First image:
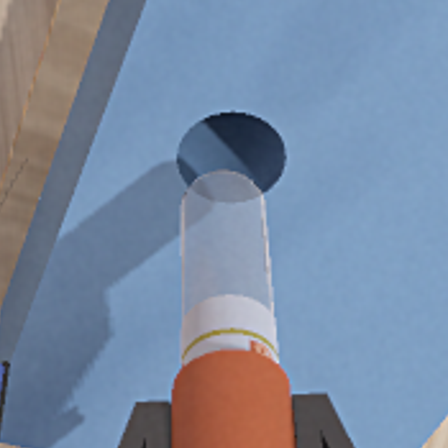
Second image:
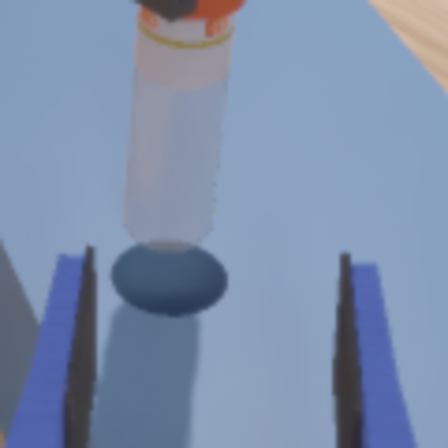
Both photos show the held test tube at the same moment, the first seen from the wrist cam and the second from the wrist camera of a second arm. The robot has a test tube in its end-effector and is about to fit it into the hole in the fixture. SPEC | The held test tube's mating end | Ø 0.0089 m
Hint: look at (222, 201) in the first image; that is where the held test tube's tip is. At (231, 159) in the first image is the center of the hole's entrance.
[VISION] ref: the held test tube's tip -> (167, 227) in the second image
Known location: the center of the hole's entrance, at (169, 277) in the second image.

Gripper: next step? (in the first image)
Shift the test tube 1.2 mm right. Then push it straight in.
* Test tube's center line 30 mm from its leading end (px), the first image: (232, 413)
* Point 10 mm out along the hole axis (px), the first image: (235, 216)
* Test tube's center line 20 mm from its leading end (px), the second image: (182, 58)
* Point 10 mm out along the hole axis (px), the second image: (177, 199)
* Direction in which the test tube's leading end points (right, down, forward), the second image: [-0.09, 0.81, 0.58]
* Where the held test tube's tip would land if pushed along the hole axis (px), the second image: (162, 282)
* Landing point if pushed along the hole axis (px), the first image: (220, 160)
